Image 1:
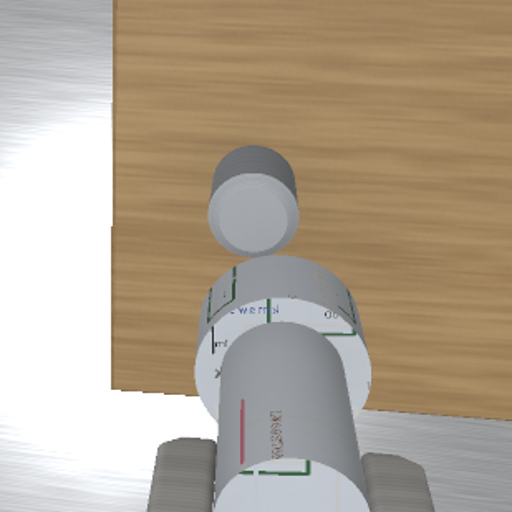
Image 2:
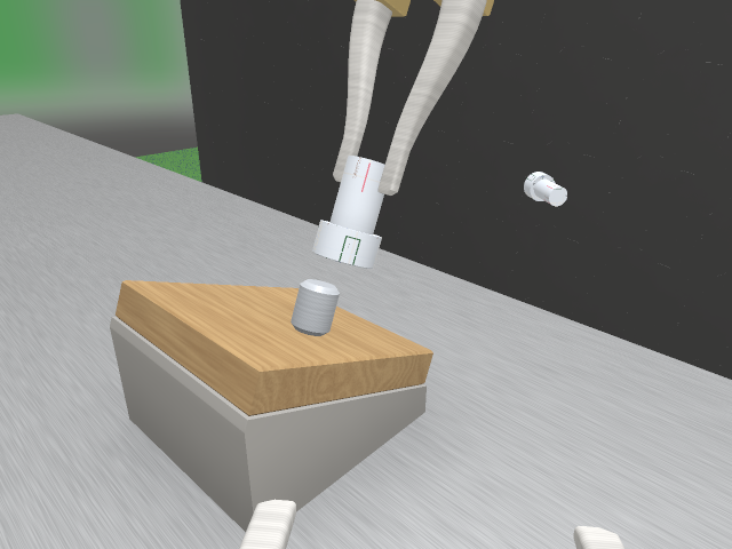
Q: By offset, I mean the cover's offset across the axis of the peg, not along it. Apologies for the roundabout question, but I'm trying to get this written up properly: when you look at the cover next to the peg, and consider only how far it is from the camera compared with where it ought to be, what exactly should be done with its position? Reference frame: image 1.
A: Move it closer to the camera
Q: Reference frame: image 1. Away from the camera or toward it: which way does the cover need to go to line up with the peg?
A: toward
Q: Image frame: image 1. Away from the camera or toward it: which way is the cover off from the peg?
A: away
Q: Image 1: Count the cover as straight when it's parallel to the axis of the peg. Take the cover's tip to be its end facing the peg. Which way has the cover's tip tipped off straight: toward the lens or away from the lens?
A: Toward the lens, by 2°.
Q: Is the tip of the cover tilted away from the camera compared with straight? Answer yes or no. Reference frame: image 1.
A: no
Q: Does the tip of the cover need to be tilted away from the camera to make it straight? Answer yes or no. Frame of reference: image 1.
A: yes
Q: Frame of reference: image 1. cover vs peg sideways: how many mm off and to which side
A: 4 mm, right
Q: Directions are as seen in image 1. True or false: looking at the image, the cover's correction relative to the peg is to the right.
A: False
